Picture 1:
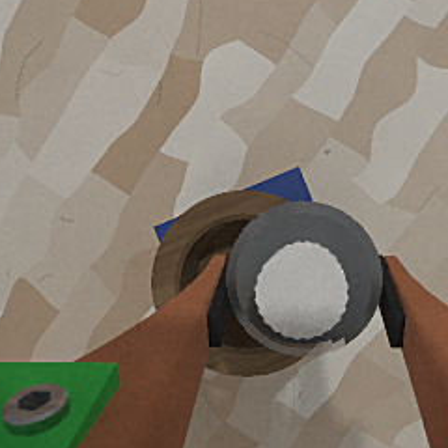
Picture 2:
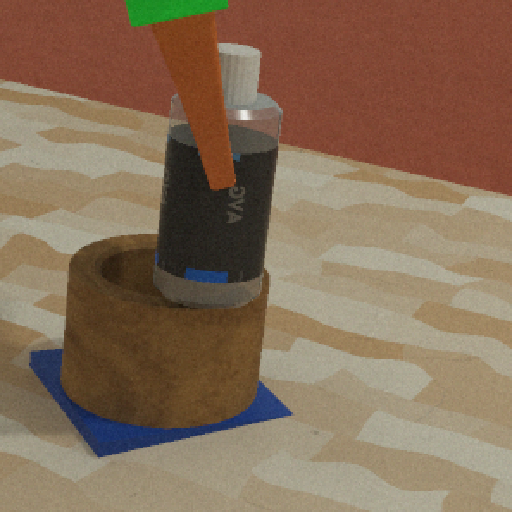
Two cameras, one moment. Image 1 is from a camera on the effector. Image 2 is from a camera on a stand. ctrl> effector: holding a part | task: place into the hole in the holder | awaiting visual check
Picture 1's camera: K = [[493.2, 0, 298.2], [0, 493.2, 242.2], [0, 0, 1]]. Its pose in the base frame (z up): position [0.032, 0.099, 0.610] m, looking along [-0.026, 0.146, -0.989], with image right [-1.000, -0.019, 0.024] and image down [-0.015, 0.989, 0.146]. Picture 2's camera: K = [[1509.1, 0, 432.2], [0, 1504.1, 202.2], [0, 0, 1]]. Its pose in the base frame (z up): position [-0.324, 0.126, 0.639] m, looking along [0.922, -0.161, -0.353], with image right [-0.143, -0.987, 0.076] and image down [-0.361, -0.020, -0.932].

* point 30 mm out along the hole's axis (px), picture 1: (229, 307)
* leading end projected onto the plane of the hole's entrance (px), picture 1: (308, 253)
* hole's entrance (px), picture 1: (245, 285)

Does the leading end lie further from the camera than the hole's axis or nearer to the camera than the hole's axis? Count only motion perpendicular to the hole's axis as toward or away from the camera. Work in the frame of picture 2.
nearer

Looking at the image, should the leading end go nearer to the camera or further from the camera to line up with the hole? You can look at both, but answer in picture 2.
further

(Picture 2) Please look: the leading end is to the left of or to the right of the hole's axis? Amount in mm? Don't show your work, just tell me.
9.5 mm right
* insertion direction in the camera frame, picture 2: [-0.14, 0.94, 0.31]
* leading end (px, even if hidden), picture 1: (308, 254)

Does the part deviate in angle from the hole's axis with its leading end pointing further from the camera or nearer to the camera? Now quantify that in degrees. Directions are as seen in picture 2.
2° nearer

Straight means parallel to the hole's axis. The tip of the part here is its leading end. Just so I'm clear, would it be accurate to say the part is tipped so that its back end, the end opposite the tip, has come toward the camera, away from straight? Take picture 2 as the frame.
No
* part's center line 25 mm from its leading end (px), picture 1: (306, 264)
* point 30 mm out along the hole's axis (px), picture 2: (181, 160)
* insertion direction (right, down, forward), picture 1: [0.01, -0.07, 1.00]
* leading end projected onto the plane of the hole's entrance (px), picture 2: (205, 296)
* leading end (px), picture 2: (206, 292)
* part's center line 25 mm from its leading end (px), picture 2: (216, 198)
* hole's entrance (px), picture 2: (171, 268)
